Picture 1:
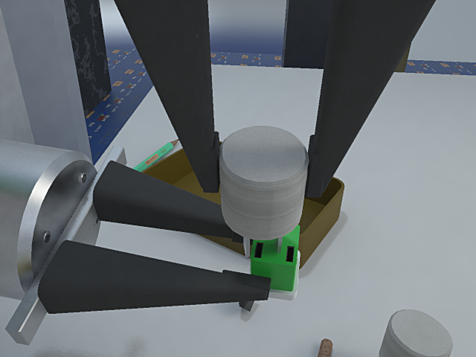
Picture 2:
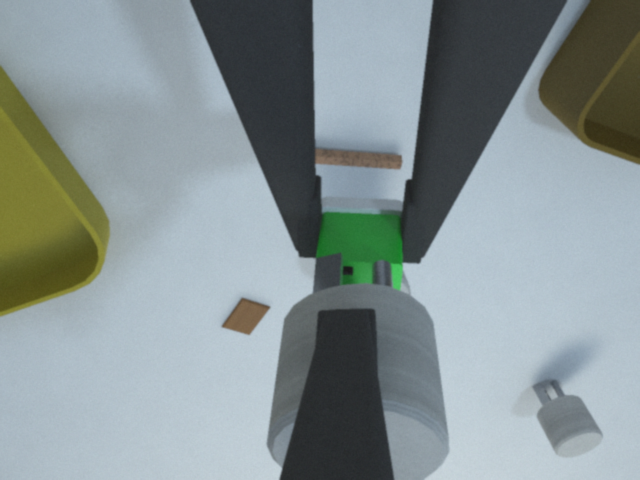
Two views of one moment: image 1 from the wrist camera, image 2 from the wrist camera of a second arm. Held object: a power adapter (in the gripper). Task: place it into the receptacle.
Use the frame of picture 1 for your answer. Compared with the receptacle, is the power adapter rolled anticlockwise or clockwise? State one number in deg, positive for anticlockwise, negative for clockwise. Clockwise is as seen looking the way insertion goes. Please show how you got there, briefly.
Across its leading end, its midline runs from (242, 241) to (276, 237)
Matched to the receptacle, that would run from (242, 237) to (276, 241)
So it's rolled about 18° anticlockwise
Answer: +18

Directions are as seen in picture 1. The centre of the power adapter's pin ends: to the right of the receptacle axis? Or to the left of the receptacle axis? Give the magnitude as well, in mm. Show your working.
Leading end at (259, 239), receptacle at (275, 241)
Gap along the axis ≈ 0.4 mm
Pushed straight in, it lands at (259, 240)
Its miss has a component of 16.1 px to the left
Scale that way ≈ 2.42 px/mm
Offset = 16.1 / 2.42 = 6.7 mm
Answer: 6.7 mm left

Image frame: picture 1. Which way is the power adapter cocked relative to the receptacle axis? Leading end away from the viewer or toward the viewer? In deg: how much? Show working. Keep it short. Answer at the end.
If it were straight, the power adapter would be seen about 37° from end-on
It's seen about 38° from end-on
Its back end leans 38 - 37 = 1° away from the viewer, so its leading end points toward the viewer
Answer: 1 degree toward

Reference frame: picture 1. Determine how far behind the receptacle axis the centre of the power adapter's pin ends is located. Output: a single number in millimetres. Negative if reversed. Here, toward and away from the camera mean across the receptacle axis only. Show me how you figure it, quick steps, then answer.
Picture 1: leading end at (259, 239), receptacle at (275, 241)
Picture 2: leading end at (357, 271), receptacle at (357, 290)
Let g be the gap along the axis, d the offset away from picture 1's camera, and s the offset to the right in picture 1
s ≈ -6.7 mm
In picture 1 it looks 0.5 mm out along the axis: 0.6 g + 0.8 d + 0.03 s = 0.5
In picture 2 it looks -4.6 mm out along the axis: 0.69 g - 0.07 d + 0.72 s = -4.6
Solving: g = 0.4 mm, d = 0.6 mm
Answer: +0.6
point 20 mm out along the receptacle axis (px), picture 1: (277, 210)
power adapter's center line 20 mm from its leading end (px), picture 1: (261, 206)
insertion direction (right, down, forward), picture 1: [0.03, 0.71, 0.70]
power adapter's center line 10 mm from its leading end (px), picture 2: (357, 301)
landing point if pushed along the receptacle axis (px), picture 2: (358, 270)

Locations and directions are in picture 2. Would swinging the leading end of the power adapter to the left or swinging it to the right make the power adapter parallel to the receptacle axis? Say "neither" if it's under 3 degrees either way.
neither

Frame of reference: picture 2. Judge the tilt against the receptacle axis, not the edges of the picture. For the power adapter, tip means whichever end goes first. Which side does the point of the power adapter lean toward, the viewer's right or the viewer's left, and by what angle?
The viewer's left, 2°
